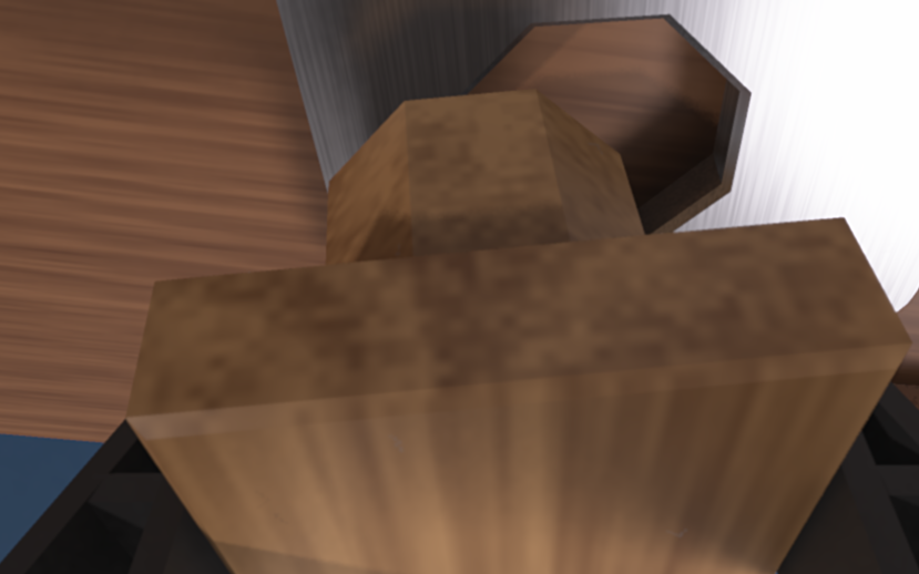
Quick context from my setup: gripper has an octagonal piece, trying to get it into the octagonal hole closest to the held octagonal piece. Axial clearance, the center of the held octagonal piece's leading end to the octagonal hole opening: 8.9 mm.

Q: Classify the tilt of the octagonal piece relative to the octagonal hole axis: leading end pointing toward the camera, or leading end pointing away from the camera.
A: toward
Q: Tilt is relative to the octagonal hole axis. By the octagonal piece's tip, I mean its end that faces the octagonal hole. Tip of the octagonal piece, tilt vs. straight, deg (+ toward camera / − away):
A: 2°
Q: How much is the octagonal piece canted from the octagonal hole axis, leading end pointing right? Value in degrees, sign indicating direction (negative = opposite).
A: -5
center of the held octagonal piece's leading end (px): (476, 212)
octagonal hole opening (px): (593, 152)
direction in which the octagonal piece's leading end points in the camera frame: [-0.08, -0.77, 0.63]
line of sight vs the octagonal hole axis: 38 degrees
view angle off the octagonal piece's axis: 43 degrees
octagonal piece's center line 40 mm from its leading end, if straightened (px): (472, 556)
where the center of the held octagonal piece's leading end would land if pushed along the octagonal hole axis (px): (477, 161)
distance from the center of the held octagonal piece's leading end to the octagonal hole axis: 13 mm
